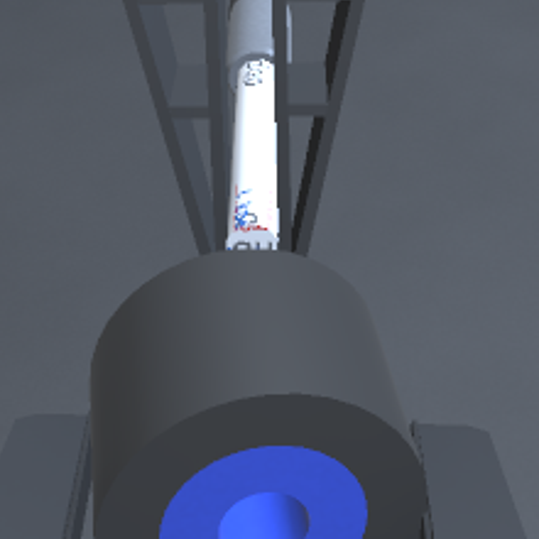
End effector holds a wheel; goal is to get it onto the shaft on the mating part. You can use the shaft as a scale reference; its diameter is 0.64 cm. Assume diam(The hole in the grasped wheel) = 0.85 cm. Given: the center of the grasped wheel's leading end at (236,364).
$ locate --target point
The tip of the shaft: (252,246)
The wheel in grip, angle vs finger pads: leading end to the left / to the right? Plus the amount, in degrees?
Left, 9 deg
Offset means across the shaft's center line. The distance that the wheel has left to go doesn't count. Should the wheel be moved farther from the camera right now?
Yes
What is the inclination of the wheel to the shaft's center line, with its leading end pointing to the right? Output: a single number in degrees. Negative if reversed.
-9
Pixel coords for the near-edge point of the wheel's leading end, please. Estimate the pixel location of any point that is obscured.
(240,243)
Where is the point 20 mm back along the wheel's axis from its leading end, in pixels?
(262,513)
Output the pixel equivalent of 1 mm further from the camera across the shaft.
6.7
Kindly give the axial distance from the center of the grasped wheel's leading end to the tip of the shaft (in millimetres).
21.9 mm
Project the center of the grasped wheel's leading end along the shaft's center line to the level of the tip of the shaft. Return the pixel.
(242,238)
